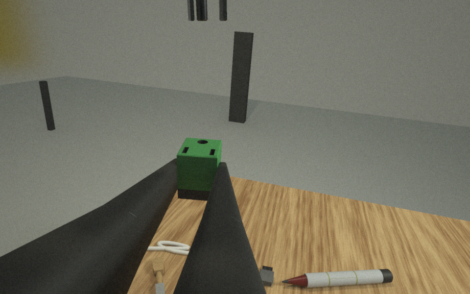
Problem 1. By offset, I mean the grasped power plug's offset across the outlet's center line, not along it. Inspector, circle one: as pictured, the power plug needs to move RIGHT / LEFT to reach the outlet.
Left

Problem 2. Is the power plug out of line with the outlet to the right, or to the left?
right

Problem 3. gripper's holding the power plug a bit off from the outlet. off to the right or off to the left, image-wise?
to the right

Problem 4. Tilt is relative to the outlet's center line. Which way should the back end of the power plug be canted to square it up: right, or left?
It should be canted right.

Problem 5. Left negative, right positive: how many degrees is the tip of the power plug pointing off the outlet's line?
3°
